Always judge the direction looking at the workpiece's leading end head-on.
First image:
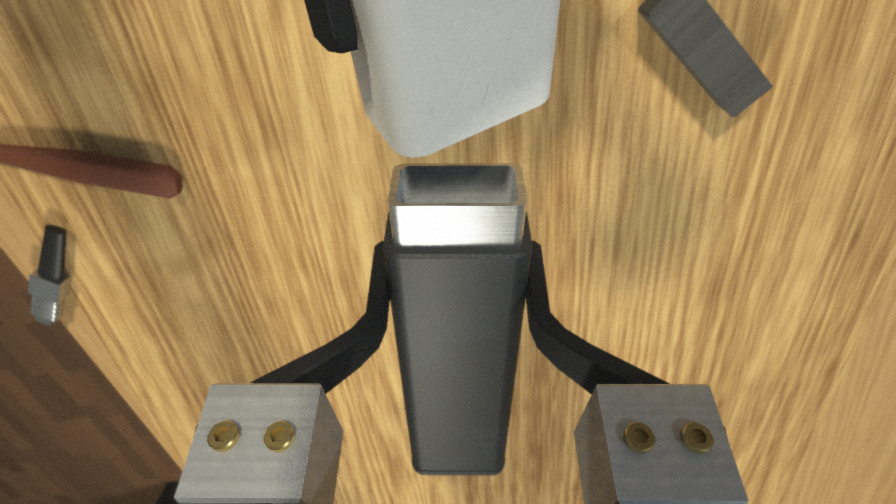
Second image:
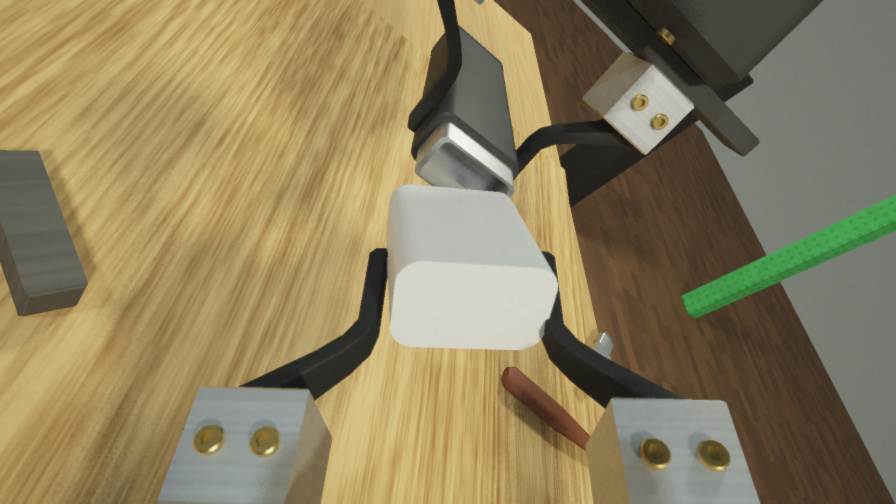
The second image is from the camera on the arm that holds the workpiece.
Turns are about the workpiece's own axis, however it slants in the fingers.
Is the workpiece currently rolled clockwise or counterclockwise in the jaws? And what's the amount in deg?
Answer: Counterclockwise, 8°
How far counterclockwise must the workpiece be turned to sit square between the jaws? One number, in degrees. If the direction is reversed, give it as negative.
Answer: -8
